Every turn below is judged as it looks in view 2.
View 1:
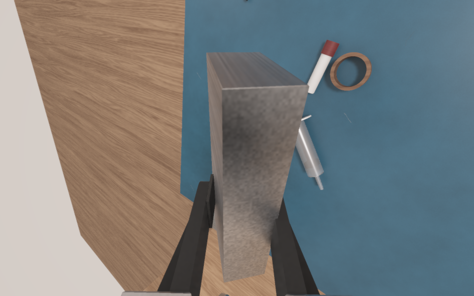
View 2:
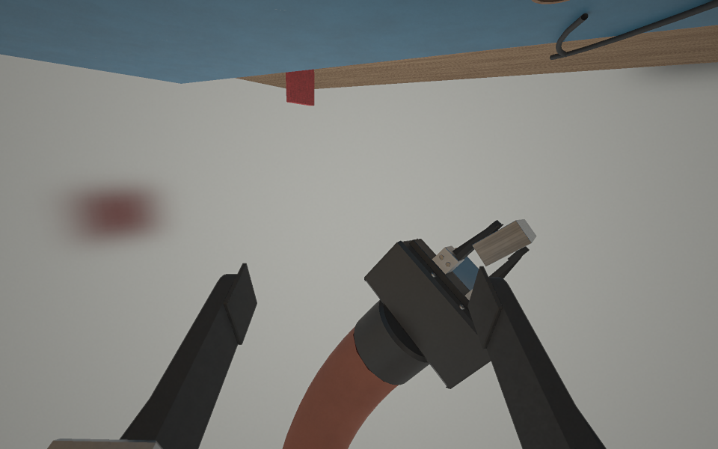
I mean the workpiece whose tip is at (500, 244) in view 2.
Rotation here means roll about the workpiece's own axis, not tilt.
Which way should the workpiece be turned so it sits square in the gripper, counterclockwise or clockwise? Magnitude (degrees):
counterclockwise, 13°
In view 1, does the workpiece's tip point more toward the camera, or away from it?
away
